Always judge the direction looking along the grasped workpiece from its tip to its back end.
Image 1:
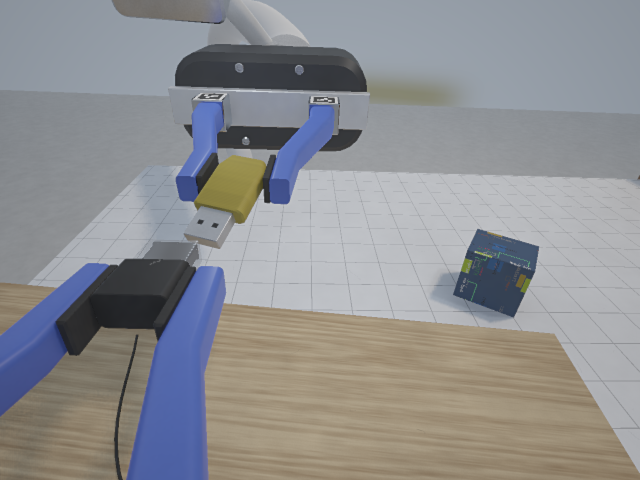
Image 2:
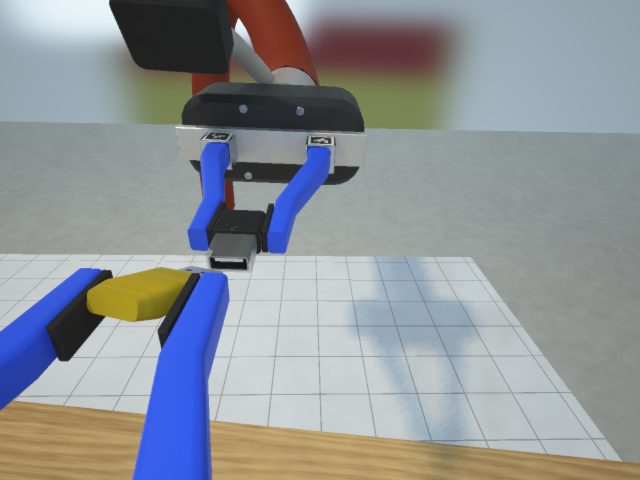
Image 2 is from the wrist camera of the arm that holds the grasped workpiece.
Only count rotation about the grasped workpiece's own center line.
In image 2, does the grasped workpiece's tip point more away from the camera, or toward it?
Away
